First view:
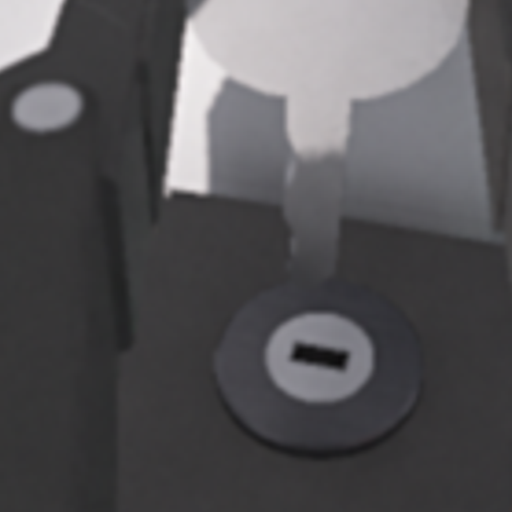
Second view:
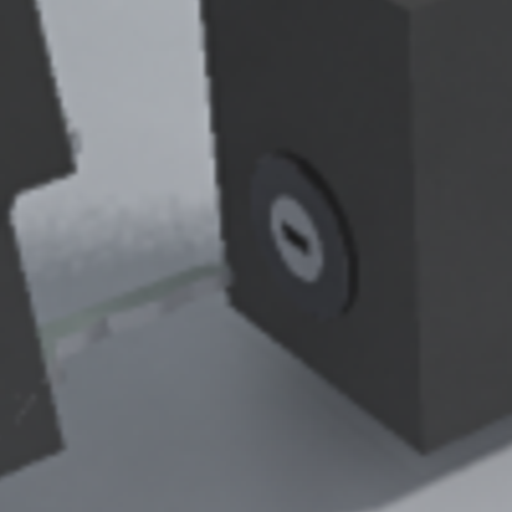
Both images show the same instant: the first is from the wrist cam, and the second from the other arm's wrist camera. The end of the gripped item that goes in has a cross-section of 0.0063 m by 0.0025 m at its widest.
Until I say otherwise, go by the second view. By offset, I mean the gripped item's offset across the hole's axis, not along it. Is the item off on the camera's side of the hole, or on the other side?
the camera's side

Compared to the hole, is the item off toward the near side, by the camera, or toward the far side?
Toward the near side, 1.7 mm.

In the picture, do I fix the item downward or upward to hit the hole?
Fix it upward in the picture.

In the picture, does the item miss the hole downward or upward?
It misses downward in the picture.

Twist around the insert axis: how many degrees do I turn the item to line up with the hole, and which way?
12°, clockwise

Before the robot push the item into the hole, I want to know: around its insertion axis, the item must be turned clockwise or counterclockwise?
Clockwise

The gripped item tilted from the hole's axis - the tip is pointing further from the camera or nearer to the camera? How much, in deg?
Nearer, 2°

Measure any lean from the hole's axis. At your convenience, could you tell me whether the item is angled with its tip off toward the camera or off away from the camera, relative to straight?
Toward

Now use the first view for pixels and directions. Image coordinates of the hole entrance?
[319, 356]

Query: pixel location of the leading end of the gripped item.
[304, 280]

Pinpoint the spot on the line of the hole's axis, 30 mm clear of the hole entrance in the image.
[325, 166]

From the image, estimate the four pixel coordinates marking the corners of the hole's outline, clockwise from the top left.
[294, 340], [351, 351], [346, 372], [288, 361]

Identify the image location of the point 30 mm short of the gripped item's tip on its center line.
[320, 74]

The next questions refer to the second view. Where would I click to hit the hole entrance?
[296, 239]

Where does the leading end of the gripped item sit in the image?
[228, 272]

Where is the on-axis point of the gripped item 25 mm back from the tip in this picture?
[67, 335]

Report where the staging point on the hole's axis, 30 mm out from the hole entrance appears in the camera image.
[112, 312]

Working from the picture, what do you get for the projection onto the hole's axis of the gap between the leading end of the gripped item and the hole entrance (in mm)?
12.6 mm

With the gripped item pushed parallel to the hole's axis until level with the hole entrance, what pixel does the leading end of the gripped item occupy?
[304, 242]

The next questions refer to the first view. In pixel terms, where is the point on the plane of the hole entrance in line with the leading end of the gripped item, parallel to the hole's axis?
[303, 356]
